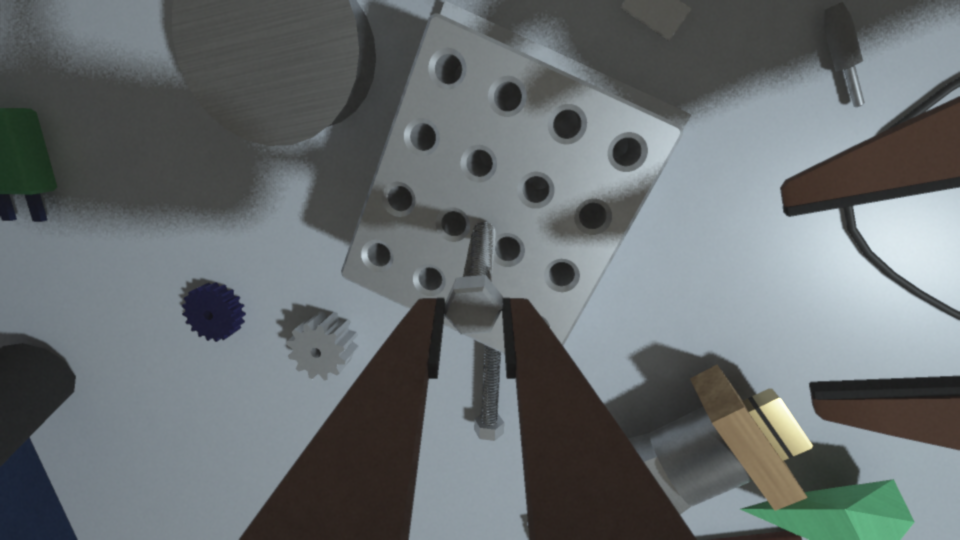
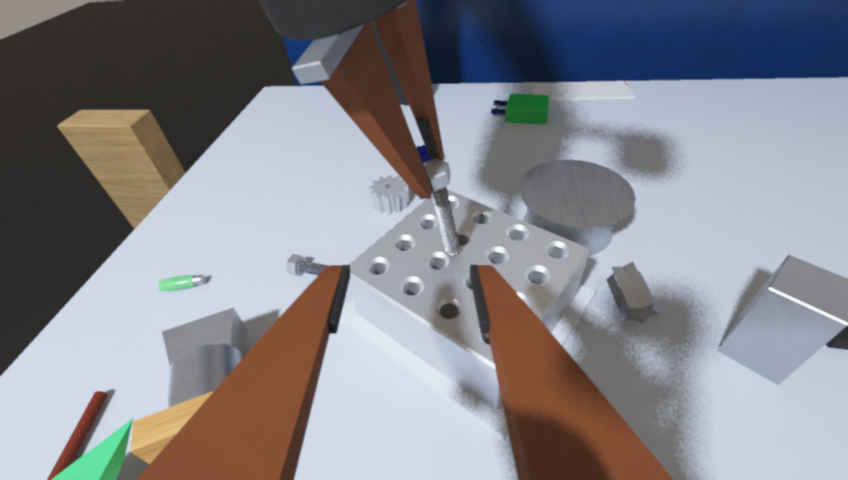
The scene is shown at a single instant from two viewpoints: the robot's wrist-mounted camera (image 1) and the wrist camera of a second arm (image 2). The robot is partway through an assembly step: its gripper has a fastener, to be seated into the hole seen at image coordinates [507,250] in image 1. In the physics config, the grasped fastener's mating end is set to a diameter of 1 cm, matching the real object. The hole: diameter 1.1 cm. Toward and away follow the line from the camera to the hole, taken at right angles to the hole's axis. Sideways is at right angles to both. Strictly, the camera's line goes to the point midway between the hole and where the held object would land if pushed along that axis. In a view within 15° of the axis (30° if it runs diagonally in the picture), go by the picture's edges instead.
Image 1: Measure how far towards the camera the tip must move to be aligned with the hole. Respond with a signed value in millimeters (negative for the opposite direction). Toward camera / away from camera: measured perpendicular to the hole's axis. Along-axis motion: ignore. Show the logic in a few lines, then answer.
Image 1: tip at (483, 232), hole at (507, 250)
Image 2: tip at (452, 249), hole at (437, 260)
Let g be the gap along the axis, d the offset away from image 1's camera, and s the offset to the right in image 1
s ≈ -12.2 mm
In image 1 it looks -3.5 mm out along the axis: 0.28 g + 0.95 d + 0.1 s = -3.5
In image 2 it looks 6.7 mm out along the axis: 0.68 g + 0.48 d - 0.55 s = 6.7
Solving: g = 2.1 mm, d = -3.0 mm
So: -3.0
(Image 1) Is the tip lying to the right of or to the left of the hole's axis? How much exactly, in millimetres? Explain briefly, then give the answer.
Tip at (483, 232), hole at (507, 250)
Gap along the axis ≈ 2.2 mm
Pushed straight in, it lands at (484, 231)
Its miss has a component of 28.7 px to the left
Scale that way ≈ 2.36 px/mm
Offset = 28.7 / 2.36 = 12.2 mm
So: 12.2 mm left
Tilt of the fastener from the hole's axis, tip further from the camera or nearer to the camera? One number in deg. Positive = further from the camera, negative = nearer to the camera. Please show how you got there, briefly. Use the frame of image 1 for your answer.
Tip at (483, 232)
50 mm back along its center line: (475, 287)
If it were straight, that would be at (461, 268)
The difference has a component of 10.8 px further from the camera
At about 2.88 px/mm, that's 10.8 / 2.88 = 3.8 mm
Its tail end leans asin(3.8 / 50) = 4° that way, so its tip points nearer to the camera
So: -4
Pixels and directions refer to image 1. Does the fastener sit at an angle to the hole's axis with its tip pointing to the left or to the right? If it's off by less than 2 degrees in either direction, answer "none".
left
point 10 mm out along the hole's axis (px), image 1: (504, 256)
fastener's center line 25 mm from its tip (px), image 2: (446, 222)
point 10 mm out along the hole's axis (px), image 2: (436, 249)
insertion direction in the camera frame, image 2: [0.08, 0.71, 0.70]
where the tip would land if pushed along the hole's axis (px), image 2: (452, 251)
